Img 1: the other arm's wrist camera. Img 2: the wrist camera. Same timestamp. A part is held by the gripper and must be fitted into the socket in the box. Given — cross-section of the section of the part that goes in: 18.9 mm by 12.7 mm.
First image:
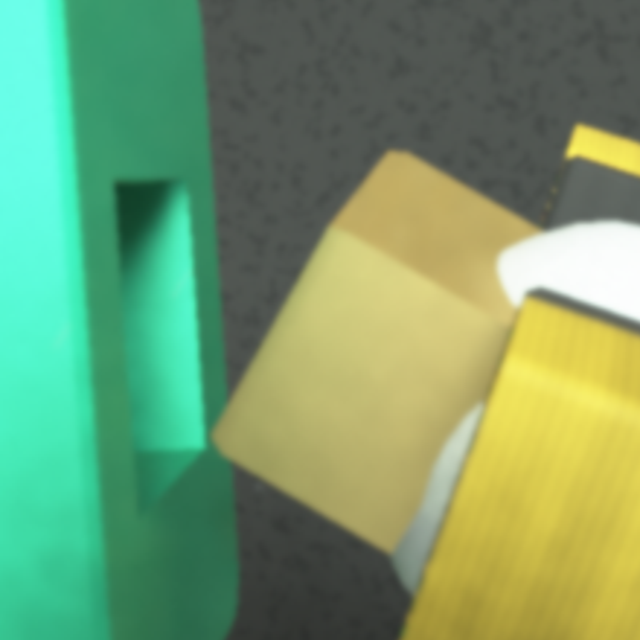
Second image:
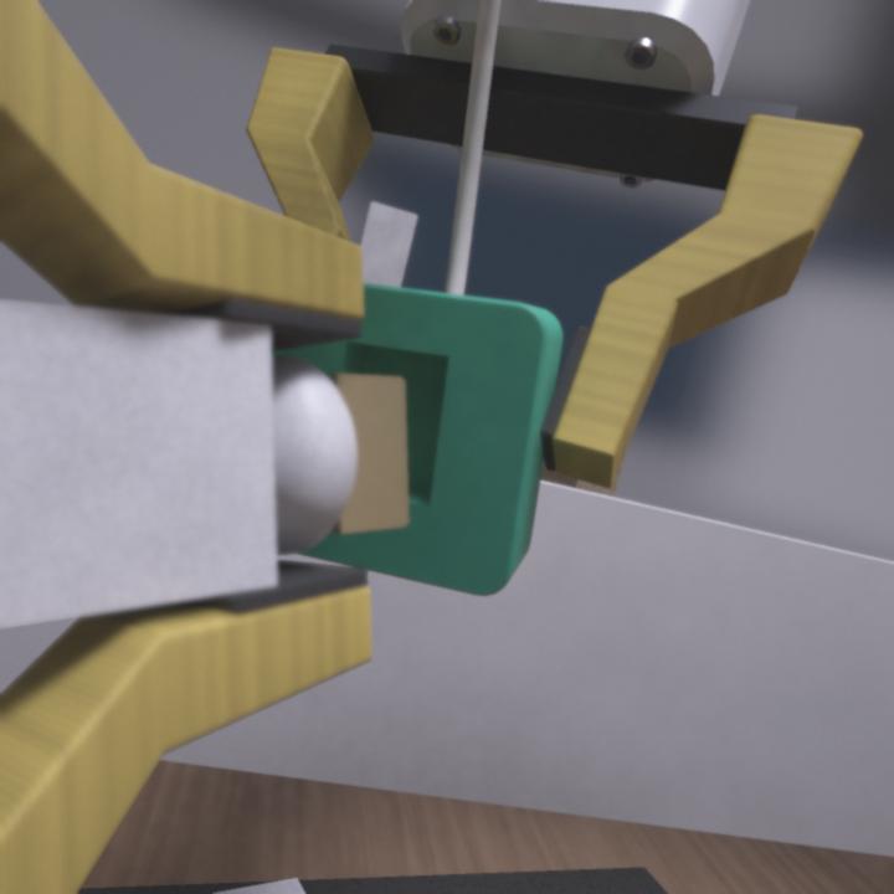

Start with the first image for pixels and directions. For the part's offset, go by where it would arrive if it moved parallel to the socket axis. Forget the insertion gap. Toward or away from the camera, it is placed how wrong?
Too far away from the camera
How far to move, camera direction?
2.7 mm toward the camera.
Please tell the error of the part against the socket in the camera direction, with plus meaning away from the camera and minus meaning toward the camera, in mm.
+2.7 mm
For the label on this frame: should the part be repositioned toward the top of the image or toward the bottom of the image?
Bottom
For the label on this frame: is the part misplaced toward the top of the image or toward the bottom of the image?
Top
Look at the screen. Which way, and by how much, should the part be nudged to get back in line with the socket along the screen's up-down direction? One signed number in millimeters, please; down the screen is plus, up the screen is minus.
+2.0 mm
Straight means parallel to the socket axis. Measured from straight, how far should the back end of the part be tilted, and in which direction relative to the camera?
2.6°, toward the camera
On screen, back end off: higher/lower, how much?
Lower, 33.7°
